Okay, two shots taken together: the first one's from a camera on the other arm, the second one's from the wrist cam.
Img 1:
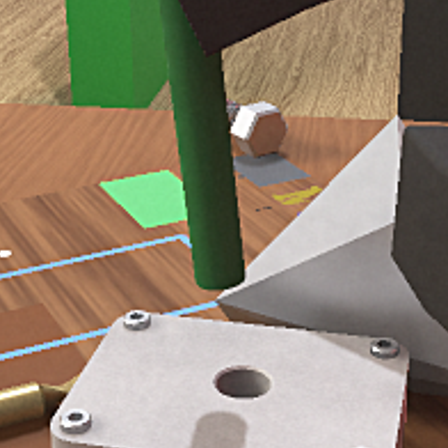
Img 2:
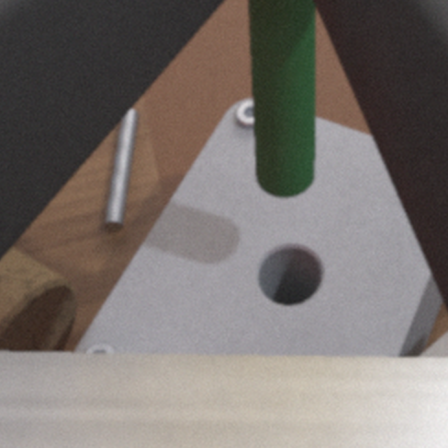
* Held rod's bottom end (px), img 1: [220, 278]
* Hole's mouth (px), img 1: [243, 381]
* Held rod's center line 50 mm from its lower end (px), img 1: [191, 36]
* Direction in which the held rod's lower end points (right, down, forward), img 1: [0.12, 0.91, 0.41]
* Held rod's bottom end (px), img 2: [285, 174]
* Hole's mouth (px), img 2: [289, 274]
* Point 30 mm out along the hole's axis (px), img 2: [284, 180]
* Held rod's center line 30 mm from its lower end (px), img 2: [283, 46]
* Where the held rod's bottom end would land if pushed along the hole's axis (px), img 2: [289, 251]
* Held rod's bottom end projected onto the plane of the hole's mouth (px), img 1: [221, 384]
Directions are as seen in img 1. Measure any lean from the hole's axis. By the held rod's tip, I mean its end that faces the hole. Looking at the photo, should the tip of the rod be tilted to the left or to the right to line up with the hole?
To the left.
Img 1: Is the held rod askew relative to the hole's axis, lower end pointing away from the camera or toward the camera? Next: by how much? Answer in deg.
0 degrees
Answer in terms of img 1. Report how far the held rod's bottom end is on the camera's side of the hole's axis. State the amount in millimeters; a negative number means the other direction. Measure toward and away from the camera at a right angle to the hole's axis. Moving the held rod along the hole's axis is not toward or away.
1.0
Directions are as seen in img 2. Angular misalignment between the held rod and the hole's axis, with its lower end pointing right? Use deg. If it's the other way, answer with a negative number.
-1
